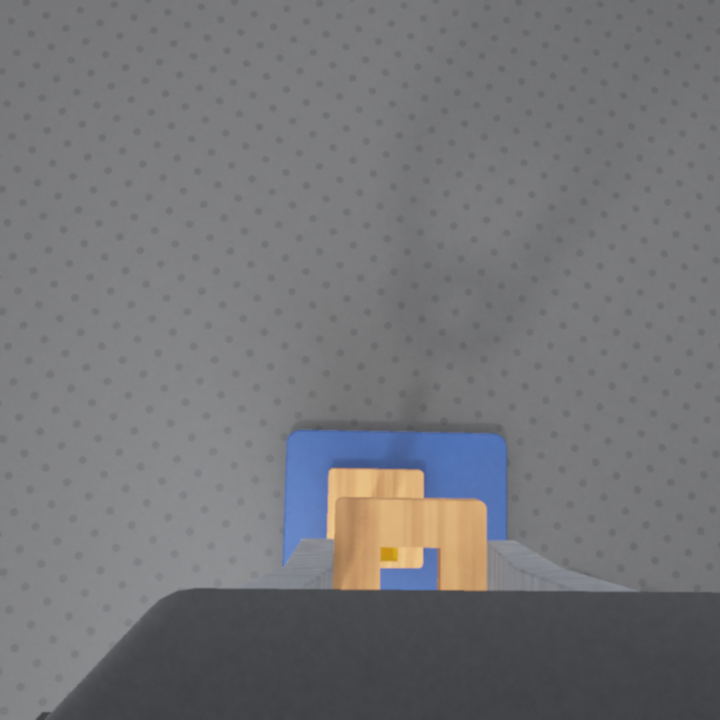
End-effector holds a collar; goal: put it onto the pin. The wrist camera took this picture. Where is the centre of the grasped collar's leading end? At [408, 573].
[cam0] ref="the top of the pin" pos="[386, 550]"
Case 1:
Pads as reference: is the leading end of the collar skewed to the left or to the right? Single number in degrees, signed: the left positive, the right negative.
0

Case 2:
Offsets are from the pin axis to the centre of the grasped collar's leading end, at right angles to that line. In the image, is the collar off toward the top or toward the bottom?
Top

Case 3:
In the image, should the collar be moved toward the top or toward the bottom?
Bottom

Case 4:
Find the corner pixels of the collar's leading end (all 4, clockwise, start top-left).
[335, 496], [482, 498], [481, 651], [331, 651]

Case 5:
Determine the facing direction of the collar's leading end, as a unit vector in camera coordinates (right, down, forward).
[-0.04, 0.09, 1.00]

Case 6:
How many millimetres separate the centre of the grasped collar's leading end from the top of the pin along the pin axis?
Unclear from nearly end-on: probably 16 to 33 mm. A side view would settle it.

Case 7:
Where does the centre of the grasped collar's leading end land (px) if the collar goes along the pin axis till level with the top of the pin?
[396, 545]
